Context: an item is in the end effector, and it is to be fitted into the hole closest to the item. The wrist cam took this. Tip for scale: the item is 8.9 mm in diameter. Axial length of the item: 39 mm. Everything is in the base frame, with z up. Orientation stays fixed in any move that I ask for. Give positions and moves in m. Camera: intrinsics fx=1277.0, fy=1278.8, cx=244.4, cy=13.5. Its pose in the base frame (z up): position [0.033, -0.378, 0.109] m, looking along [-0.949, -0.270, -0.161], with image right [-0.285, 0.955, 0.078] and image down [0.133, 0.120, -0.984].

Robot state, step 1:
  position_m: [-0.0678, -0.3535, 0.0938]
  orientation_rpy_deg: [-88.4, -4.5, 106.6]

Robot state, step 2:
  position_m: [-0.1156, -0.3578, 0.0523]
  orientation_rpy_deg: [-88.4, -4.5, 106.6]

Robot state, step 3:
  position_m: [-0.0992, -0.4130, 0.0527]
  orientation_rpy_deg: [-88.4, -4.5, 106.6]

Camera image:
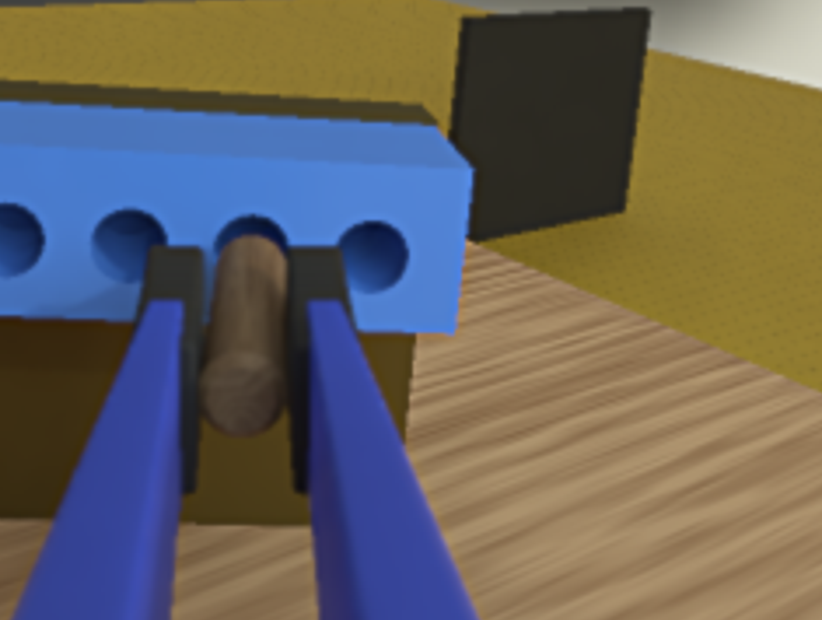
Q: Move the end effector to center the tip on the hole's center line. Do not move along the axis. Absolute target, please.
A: [-0.0993, -0.4128, 0.0536]
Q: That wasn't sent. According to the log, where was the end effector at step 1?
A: [-0.0678, -0.3535, 0.0938]
